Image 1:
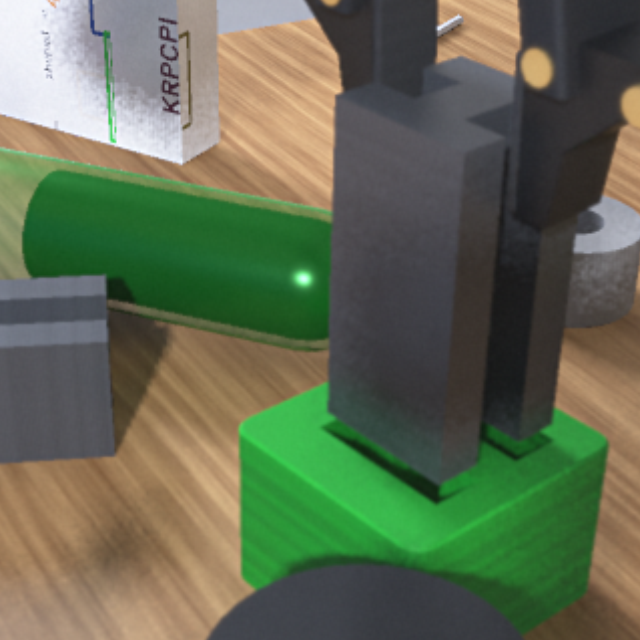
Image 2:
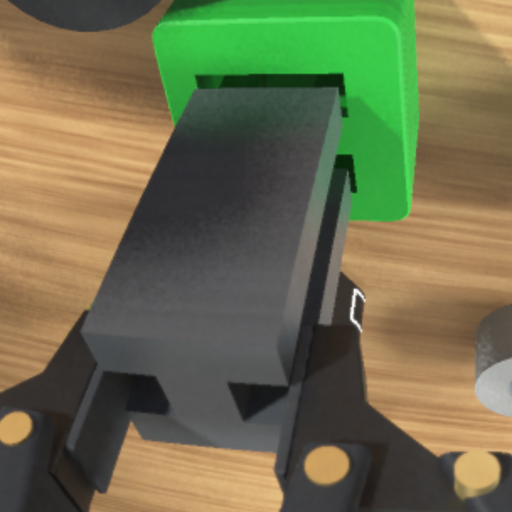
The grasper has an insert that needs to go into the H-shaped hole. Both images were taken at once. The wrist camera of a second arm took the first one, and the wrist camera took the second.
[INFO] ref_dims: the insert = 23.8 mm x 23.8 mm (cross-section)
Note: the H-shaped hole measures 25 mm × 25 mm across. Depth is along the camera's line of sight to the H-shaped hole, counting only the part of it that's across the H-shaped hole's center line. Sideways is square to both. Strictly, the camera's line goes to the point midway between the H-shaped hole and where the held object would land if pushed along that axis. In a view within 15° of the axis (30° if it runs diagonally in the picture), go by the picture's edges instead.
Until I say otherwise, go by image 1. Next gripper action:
It's lined up and straight, so push it straight in.
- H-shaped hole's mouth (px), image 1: (436, 433)
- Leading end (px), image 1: (439, 418)
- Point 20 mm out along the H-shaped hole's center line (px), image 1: (445, 318)
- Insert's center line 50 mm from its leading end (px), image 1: (462, 101)
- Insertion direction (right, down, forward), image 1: [-0.03, 0.84, 0.54]
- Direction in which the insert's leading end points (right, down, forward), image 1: [-0.03, 0.84, 0.54]
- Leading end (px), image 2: (275, 147)
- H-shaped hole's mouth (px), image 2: (278, 136)
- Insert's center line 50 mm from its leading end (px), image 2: (200, 399)
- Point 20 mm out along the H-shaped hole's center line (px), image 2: (252, 216)
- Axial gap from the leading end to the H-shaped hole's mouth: 2.6 mm
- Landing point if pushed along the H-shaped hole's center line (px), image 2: (278, 138)
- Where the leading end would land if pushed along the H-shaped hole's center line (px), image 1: (438, 432)
